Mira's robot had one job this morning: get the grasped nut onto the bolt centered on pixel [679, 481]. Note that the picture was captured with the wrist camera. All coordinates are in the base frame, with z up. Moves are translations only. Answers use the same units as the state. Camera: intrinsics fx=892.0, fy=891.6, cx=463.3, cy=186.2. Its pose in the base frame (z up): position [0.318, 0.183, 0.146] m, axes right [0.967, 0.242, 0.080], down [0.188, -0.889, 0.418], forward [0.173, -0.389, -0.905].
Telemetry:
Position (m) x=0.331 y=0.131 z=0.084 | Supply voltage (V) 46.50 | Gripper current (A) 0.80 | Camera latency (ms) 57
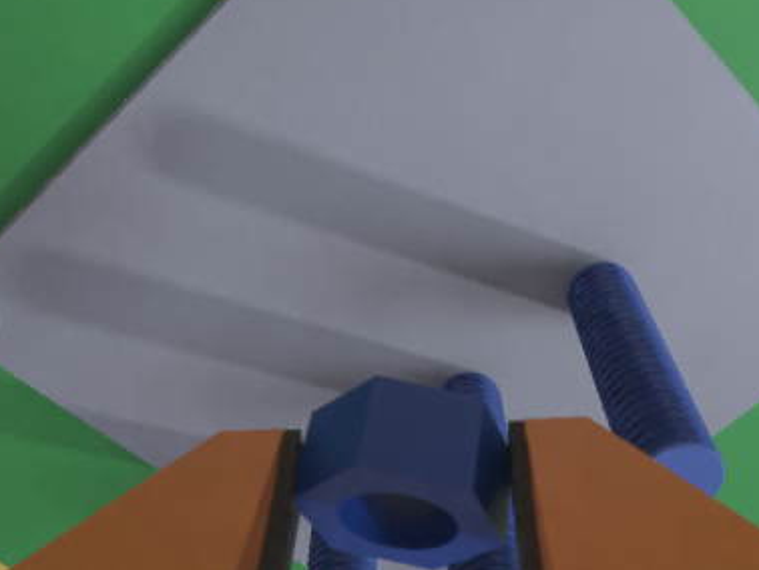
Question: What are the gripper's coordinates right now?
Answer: x=0.331 y=0.131 z=0.084
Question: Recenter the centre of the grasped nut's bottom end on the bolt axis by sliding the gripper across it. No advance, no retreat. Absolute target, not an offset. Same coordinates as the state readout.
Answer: x=0.360 y=0.126 z=0.084
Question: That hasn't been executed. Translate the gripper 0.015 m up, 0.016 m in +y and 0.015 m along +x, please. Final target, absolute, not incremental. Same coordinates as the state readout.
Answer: x=0.346 y=0.147 z=0.099
